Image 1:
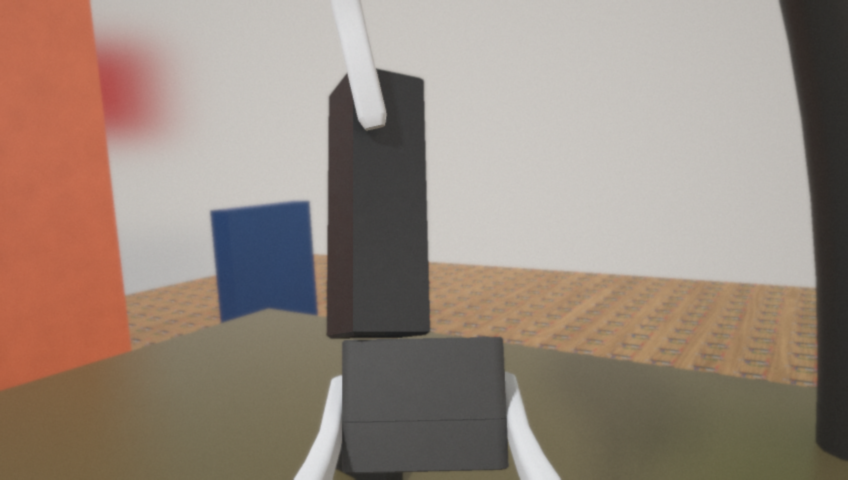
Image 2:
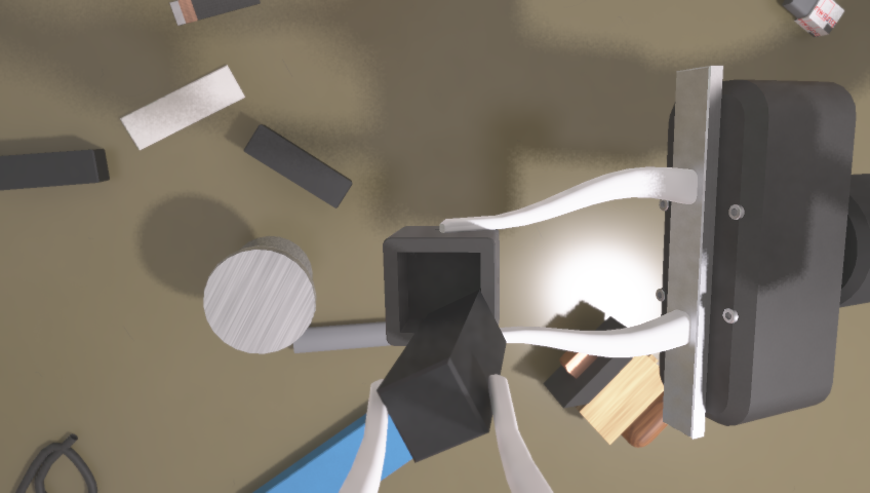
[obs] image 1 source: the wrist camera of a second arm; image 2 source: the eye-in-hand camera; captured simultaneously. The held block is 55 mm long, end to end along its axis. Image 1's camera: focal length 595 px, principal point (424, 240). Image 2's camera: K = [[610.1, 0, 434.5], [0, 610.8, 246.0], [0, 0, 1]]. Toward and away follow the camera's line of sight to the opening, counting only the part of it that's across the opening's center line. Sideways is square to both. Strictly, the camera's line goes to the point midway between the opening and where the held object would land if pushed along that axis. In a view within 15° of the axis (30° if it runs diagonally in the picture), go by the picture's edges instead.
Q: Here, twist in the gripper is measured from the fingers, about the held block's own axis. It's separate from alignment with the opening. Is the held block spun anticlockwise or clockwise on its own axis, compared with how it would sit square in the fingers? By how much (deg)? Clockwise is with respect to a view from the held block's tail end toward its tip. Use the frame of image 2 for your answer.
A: 26 deg anticlockwise
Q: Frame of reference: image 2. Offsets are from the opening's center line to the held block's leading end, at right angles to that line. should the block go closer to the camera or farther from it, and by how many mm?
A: closer to the camera, 5.4 mm
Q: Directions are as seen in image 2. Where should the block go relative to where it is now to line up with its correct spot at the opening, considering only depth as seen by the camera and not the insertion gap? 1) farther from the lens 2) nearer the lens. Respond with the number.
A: 2
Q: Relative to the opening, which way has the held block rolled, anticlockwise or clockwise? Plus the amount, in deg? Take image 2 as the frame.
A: 27 deg anticlockwise
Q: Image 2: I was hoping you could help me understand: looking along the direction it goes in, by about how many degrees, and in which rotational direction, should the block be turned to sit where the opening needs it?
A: 27° clockwise
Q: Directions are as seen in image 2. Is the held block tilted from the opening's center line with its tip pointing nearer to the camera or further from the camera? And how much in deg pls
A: 1 deg nearer
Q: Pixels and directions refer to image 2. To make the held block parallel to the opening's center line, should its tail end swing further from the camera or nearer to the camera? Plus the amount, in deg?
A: 1 deg nearer
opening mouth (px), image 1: (422, 338)
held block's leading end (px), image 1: (376, 337)
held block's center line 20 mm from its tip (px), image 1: (376, 239)
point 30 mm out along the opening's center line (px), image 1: (419, 201)
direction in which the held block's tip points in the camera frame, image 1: [0.02, 0.98, -0.20]
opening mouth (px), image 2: (439, 293)
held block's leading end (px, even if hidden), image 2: (467, 326)
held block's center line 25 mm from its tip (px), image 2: (454, 358)
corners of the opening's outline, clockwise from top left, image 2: (397, 252), (480, 252), (481, 334), (399, 332)
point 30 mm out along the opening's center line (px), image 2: (421, 325)
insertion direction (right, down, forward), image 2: [0.14, -0.17, 0.98]
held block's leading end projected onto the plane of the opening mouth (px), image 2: (467, 326)
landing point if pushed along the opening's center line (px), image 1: (376, 339)
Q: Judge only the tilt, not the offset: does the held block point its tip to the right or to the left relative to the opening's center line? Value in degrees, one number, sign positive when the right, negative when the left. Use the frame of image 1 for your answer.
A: 0
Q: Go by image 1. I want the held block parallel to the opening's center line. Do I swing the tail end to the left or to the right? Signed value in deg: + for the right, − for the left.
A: 0
